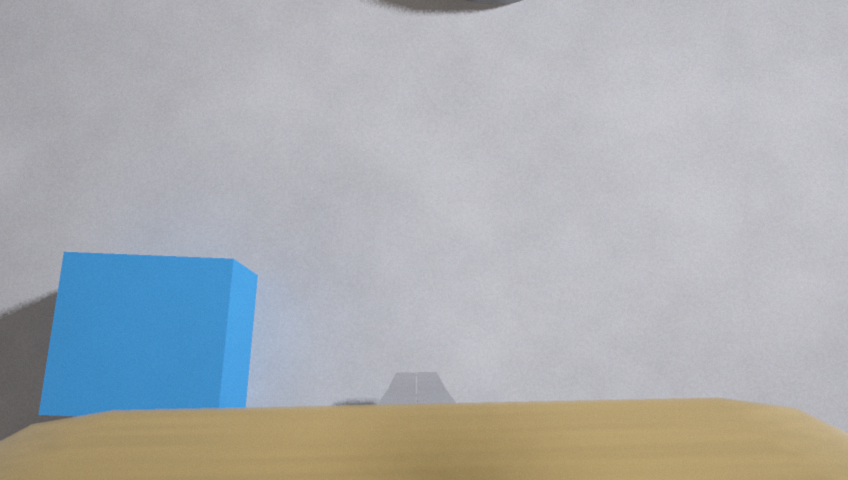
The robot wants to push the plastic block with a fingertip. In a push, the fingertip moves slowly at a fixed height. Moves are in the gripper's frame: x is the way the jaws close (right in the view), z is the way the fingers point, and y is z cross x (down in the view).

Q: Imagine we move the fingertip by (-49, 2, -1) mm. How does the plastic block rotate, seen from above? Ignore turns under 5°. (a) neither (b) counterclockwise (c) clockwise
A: c
